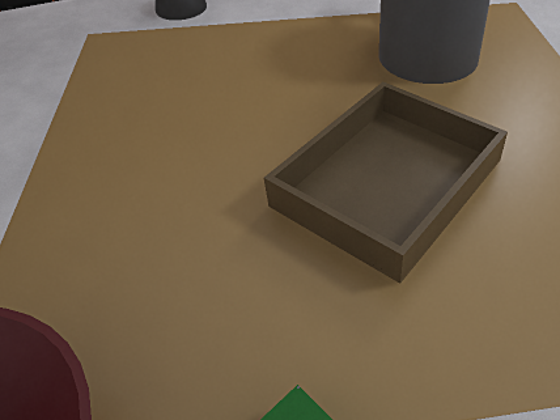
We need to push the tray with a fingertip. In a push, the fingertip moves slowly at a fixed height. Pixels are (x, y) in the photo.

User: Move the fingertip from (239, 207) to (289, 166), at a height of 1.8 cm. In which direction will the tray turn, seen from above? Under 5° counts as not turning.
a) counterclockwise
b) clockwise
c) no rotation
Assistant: b
